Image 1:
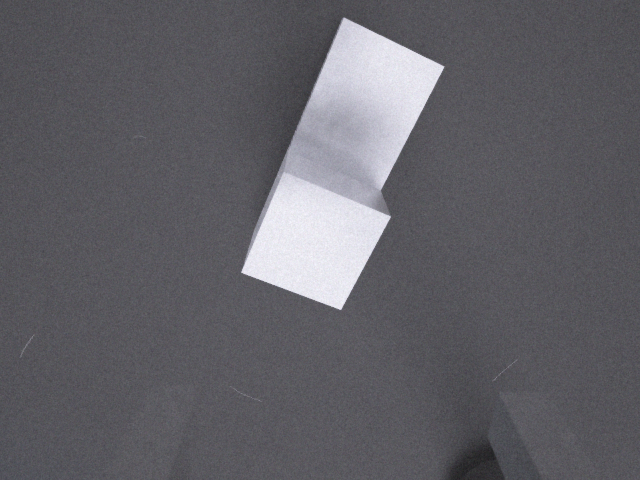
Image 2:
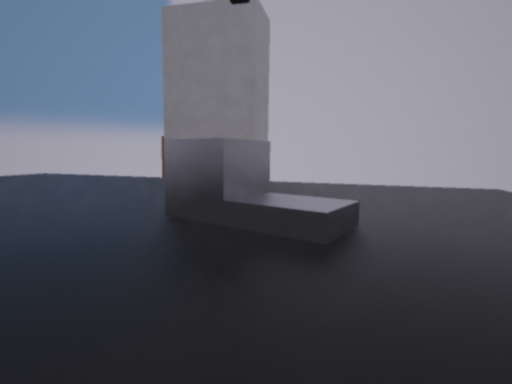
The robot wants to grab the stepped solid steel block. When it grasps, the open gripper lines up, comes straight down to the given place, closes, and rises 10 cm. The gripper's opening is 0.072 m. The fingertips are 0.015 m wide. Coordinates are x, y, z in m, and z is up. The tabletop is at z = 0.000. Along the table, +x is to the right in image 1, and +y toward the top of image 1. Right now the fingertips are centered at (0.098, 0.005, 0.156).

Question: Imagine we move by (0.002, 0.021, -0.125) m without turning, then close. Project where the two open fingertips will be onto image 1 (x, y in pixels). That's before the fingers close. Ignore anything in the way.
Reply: (260, 176) and (413, 180)

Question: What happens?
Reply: It slips out as the fingers close.
